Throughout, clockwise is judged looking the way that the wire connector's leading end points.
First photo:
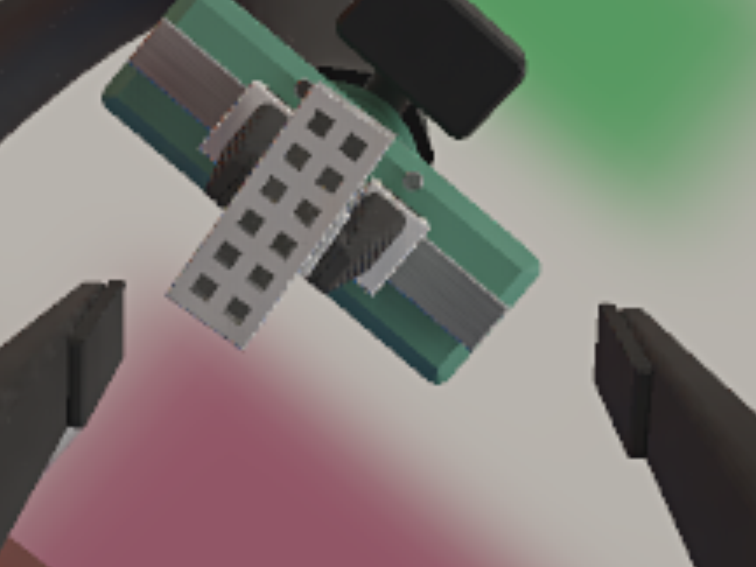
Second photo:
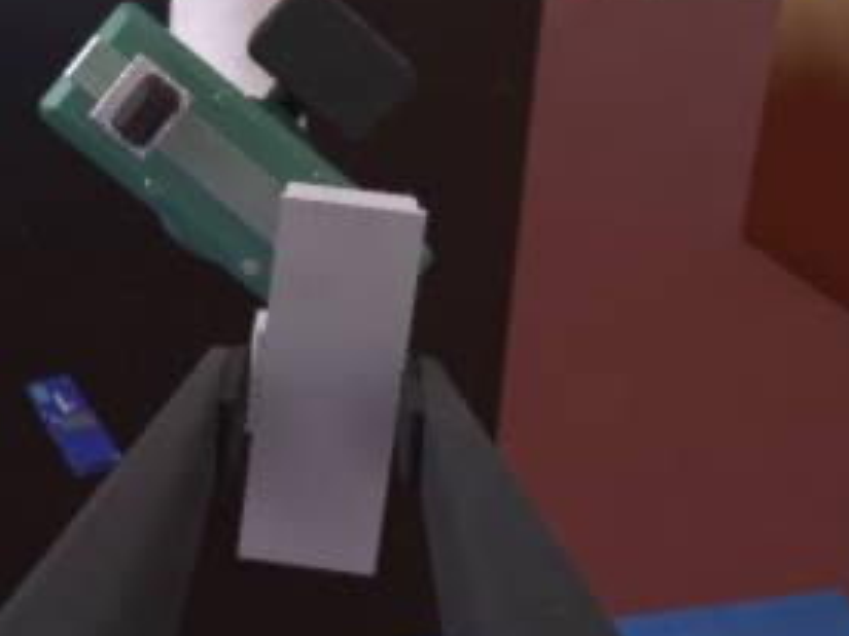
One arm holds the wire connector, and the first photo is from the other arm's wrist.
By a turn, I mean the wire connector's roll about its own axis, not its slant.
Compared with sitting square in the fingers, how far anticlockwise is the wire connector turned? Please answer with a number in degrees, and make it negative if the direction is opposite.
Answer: -4.8
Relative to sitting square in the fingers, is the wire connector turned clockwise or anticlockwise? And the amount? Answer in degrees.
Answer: clockwise, 4.8 degrees
